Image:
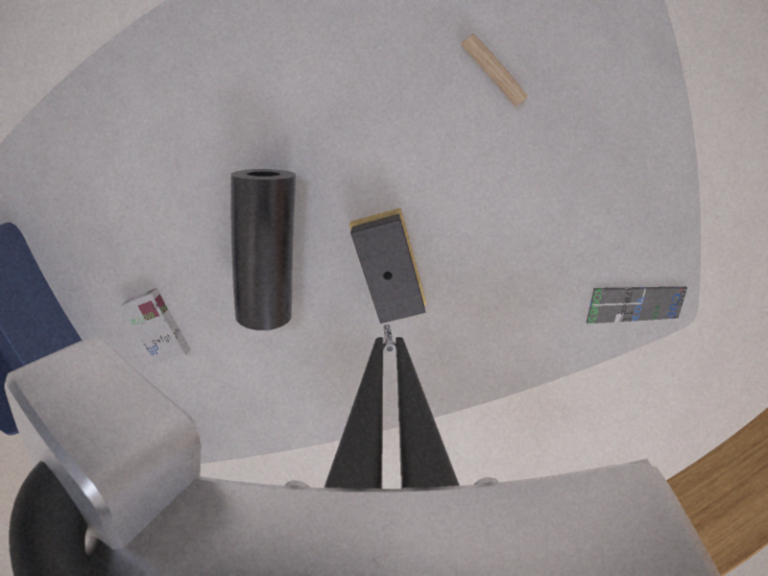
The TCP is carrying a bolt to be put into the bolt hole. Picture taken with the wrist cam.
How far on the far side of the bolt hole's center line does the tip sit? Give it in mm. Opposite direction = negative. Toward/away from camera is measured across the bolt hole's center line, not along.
0.6

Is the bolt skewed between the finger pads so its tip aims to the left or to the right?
Left

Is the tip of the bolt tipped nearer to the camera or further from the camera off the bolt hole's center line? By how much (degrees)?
2° further

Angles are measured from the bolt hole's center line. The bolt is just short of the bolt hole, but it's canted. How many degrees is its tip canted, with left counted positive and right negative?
+3°

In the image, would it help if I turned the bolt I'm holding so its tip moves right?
Yes

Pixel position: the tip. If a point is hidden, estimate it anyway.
(387, 327)

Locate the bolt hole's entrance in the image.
(387, 275)

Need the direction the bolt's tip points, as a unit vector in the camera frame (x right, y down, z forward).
[-0.06, -0.38, 0.92]

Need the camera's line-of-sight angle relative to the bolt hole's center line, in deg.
23

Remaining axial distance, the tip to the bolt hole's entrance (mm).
50.5 mm

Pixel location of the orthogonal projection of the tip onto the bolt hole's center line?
(388, 325)

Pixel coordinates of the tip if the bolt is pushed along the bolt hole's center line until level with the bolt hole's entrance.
(386, 276)

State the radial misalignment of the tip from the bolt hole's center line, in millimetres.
0.8
